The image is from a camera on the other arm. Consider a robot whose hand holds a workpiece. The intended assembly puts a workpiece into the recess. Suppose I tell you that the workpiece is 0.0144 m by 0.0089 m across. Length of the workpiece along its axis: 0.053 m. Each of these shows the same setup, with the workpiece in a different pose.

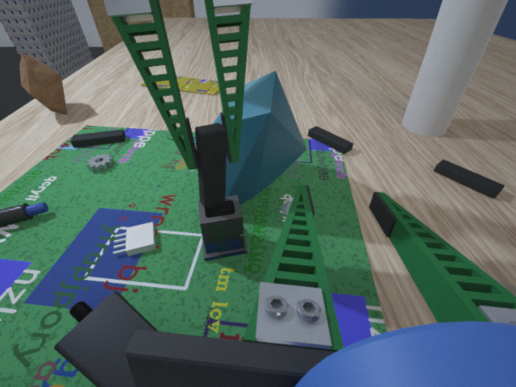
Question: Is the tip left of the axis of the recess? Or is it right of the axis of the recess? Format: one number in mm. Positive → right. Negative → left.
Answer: -4
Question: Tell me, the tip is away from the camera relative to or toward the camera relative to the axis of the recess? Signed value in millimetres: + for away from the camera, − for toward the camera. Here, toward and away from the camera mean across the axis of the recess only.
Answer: 6
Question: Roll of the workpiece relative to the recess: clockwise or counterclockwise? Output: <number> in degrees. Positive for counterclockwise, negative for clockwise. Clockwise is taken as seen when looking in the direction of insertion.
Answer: 19.3
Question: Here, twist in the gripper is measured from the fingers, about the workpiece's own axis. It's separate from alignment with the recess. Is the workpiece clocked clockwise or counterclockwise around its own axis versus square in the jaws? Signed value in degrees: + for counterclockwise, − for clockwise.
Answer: 19.2

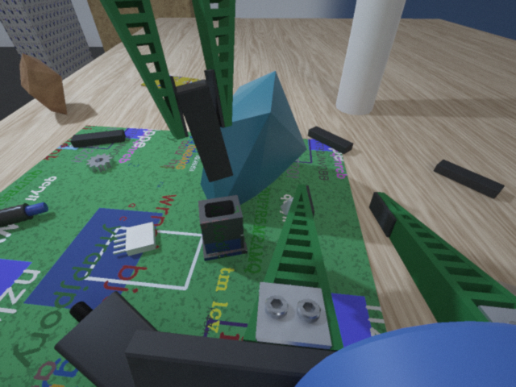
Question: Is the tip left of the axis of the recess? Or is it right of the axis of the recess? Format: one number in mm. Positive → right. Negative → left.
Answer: 3
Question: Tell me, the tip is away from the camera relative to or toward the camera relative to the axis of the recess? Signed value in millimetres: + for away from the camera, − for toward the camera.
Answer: 3
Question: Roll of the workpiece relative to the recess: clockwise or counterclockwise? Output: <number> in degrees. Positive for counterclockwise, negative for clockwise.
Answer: 2.8
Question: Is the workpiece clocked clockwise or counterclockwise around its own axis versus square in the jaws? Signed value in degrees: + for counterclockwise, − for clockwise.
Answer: -15.2

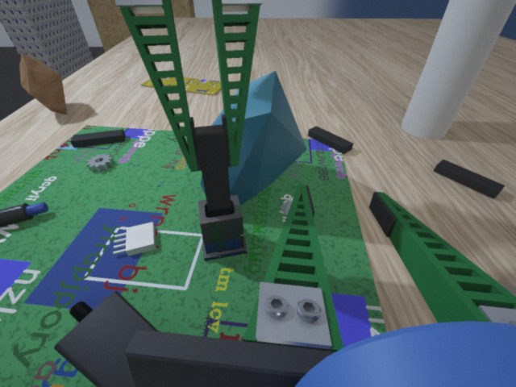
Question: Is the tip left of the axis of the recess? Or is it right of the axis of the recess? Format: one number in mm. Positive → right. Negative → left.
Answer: 0
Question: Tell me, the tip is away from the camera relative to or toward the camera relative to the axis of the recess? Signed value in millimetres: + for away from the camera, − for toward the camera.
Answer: 0
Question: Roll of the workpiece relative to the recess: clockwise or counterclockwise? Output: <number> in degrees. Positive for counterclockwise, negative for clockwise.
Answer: 0.0
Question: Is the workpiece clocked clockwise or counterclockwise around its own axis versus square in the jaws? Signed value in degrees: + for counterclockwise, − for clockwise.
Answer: 0.0

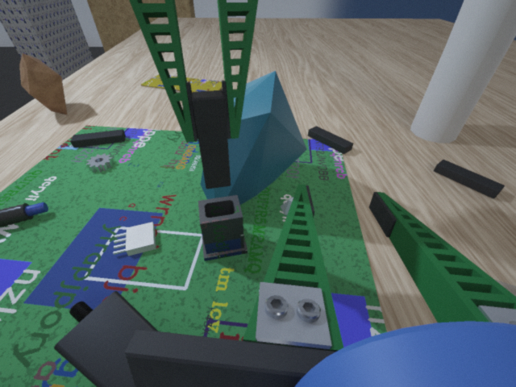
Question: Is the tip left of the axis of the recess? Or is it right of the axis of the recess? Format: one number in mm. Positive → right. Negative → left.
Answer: 1
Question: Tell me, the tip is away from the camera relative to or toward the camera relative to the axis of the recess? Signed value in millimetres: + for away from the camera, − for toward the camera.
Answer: 1
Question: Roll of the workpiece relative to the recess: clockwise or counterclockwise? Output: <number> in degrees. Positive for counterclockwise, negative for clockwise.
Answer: 0.0
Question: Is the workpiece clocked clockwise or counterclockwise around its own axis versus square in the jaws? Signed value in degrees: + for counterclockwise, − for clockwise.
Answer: 2.3
